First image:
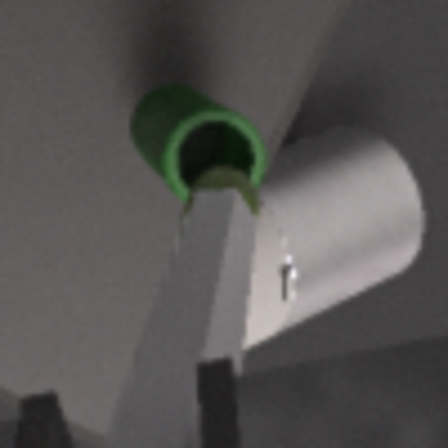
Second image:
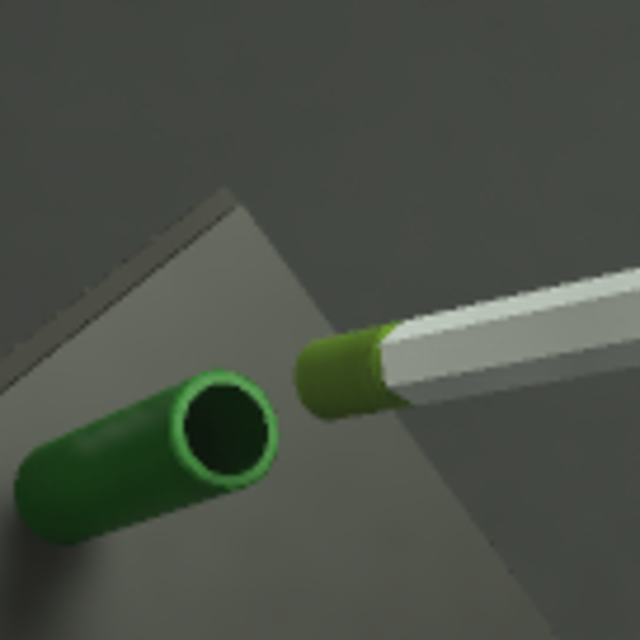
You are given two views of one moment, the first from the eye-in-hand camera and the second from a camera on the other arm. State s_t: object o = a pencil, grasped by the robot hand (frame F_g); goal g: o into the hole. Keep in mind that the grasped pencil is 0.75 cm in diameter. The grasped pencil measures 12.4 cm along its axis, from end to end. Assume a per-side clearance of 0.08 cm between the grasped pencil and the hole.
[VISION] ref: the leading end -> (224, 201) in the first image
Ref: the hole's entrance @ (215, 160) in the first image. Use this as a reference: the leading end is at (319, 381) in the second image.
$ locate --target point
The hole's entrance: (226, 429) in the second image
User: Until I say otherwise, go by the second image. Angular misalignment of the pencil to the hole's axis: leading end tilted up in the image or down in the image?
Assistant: Up

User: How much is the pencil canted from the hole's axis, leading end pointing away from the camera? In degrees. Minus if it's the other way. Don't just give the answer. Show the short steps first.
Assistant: If it were straight, the pencil would be seen about 32° from end-on
It's seen about 41° from end-on
Its tail end leans 41 - 32 = 9° away from the camera, so its leading end points toward the camera
Final answer: -9

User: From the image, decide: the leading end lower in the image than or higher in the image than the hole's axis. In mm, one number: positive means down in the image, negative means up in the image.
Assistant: -1.0

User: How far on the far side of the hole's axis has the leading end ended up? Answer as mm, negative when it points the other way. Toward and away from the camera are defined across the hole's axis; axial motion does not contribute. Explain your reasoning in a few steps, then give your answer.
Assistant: Leading end at (319, 381), hole at (226, 429)
Gap along the axis ≈ 14.6 mm
Pushed straight in, it lands at (246, 410)
Its miss has a component of 25.5 px away from the camera
Scale that way ≈ 9.0 px/mm
Offset = 25.5 / 9.0 = 2.8 mm
Final answer: 2.8
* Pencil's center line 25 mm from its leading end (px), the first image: (213, 247)
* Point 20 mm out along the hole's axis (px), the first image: (244, 182)
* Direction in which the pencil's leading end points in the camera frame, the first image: [0.04, 0.04, 1.00]
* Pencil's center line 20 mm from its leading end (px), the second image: (469, 351)
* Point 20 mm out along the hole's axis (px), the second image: (327, 390)
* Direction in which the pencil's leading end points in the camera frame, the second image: [-0.66, 0.13, 0.74]
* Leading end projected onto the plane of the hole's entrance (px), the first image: (204, 184)
